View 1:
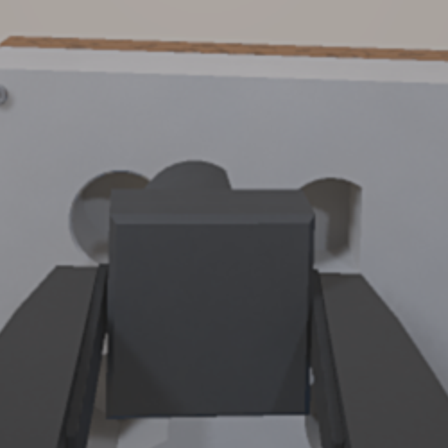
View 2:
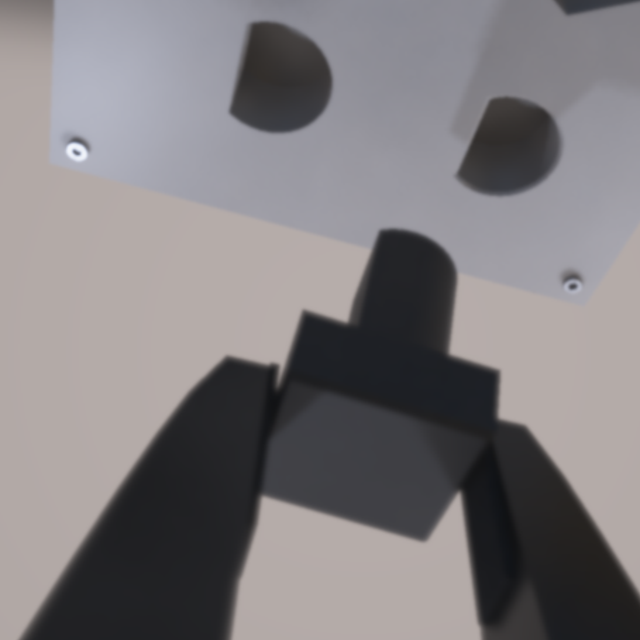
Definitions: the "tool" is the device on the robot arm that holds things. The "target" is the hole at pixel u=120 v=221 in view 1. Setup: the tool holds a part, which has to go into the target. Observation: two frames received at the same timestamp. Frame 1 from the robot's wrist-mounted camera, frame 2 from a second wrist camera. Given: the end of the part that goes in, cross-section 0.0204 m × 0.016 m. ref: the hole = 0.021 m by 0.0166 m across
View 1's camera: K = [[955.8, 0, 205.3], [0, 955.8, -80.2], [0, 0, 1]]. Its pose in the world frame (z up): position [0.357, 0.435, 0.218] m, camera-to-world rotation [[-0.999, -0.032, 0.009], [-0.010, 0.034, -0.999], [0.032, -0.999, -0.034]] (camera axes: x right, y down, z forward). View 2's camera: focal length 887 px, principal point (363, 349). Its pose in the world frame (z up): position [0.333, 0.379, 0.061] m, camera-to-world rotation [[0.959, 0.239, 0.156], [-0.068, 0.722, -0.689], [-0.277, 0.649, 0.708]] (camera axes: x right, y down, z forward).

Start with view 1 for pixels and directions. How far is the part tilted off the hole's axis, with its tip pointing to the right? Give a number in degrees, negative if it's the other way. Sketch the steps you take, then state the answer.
Tip at (193, 216)
30 mm back along its center line: (205, 284)
If it were straight, that would be at (188, 284)
The difference has a component of 16.6 px to the right
At about 6.69 px/mm, that's 16.6 / 6.69 = 2.5 mm
Its rear end leans asin(2.5 / 30) = 5° that way, so its tip points to the left
Answer: -5
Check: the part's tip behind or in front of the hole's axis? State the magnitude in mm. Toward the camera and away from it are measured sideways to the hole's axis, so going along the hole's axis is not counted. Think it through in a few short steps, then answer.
View 1: tip at (193, 216), hole at (120, 221)
View 2: tip at (398, 276), hole at (503, 148)
Let g be the gap along the axis, d the offset away from view 1's camera, and s the offset to the right in view 1
s ≈ 13.6 mm
In view 1 it looks -4.3 mm out along the axis: 0.34 g + 0.93 d - 0.09 s = -4.3
In view 2 it looks 19.5 mm out along the axis: 0.55 g - 0.69 d - 0.47 s = 19.5
Solving: g = 29.4 mm, d = -14.1 mm
Answer: In front, 14.1 mm
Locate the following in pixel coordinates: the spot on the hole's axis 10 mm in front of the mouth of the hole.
(116, 239)
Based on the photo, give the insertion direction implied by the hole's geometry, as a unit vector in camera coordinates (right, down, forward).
[0.01, -0.03, 1.00]
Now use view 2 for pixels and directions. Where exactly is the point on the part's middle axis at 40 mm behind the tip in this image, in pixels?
(363, 460)
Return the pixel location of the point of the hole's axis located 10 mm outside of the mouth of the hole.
(505, 179)
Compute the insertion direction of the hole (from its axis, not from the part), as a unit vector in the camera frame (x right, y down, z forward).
[0.07, -0.72, 0.69]
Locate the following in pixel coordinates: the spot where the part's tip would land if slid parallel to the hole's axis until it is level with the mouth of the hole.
(404, 175)
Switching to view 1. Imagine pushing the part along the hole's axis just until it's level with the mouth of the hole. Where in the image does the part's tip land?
(196, 168)
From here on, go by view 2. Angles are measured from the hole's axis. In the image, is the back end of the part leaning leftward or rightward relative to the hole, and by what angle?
Leftward, 5°
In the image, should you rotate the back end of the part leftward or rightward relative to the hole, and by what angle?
Rightward, 5°
